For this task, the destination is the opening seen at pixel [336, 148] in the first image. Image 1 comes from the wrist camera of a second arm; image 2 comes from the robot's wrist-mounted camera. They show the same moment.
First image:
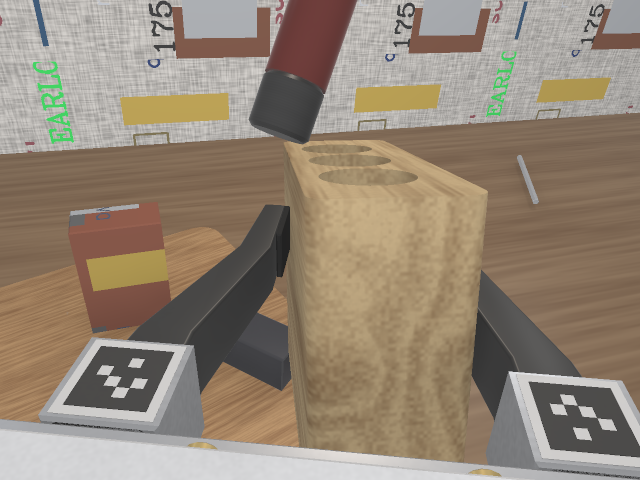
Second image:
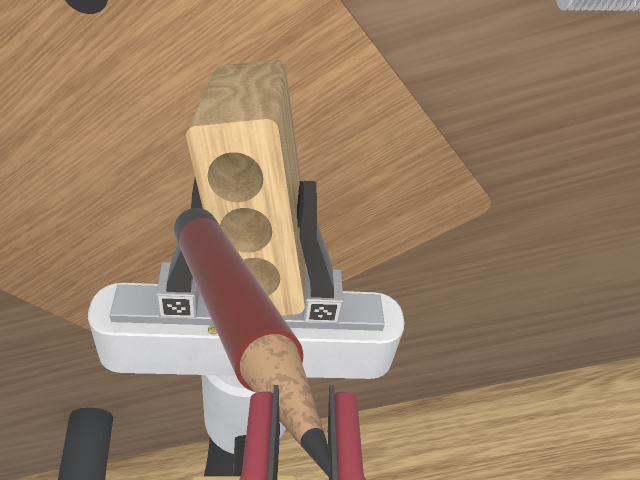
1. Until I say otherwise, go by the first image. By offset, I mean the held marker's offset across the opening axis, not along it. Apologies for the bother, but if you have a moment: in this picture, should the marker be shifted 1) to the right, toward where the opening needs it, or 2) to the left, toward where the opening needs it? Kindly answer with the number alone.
1
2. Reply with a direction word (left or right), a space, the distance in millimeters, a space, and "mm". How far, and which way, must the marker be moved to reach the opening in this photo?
right 15.2 mm
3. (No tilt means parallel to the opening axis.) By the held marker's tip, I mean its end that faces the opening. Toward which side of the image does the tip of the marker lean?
Left
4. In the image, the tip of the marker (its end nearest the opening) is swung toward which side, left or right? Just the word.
left
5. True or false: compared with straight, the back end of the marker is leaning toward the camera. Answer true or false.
false
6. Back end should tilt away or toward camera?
toward
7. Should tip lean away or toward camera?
away
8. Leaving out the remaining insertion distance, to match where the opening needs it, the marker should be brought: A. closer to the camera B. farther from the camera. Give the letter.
B
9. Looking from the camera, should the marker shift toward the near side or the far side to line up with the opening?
Far side
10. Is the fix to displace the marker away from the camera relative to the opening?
Yes
